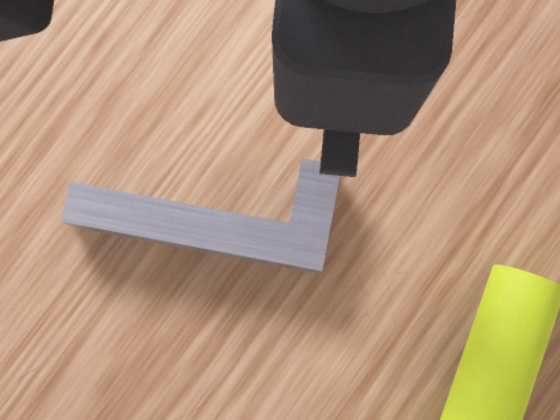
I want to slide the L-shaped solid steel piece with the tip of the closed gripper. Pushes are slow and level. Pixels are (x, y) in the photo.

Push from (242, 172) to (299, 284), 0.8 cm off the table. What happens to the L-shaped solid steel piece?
It slides, and turns clockwise by about 30° (seen from above).
